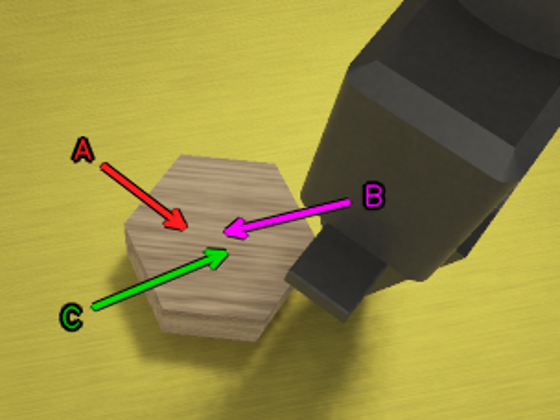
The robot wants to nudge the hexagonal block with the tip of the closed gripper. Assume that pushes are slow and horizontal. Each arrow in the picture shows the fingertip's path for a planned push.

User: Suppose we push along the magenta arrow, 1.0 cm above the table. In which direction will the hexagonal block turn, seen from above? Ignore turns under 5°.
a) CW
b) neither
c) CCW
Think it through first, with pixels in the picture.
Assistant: The push goes from [347, 202] to [228, 231].
In the picture, it goes mostly left.
The center of mass is at [218, 248].
The push's line passes above the center of mass.
Pushing left, above the center of mass, turns it counterclockwise.
Answer: c
